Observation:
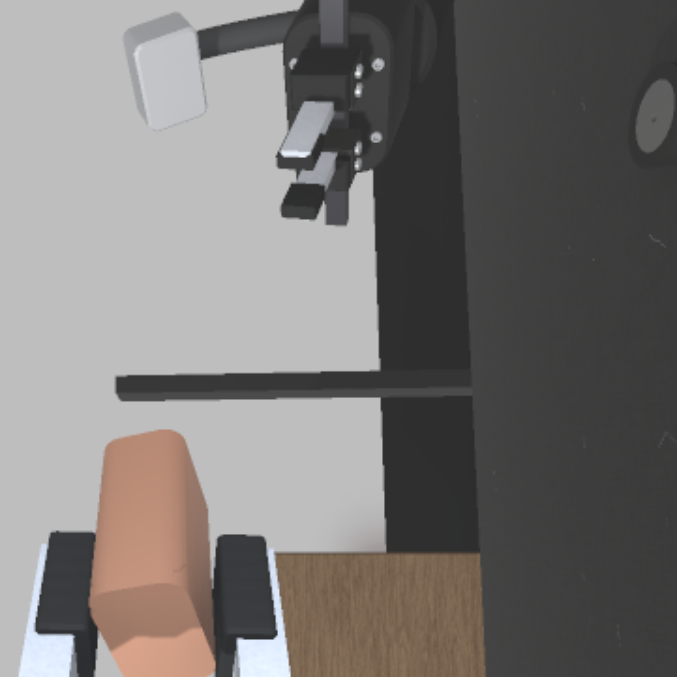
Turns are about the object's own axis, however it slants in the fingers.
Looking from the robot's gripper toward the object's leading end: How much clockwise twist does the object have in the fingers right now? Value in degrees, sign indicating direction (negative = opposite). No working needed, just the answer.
-16

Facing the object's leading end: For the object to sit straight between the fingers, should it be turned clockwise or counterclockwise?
counterclockwise

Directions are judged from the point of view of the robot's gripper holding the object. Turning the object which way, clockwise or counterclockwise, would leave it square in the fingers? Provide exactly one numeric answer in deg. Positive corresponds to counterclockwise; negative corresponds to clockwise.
-16

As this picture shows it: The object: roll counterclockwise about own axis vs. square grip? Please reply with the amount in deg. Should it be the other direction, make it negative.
16
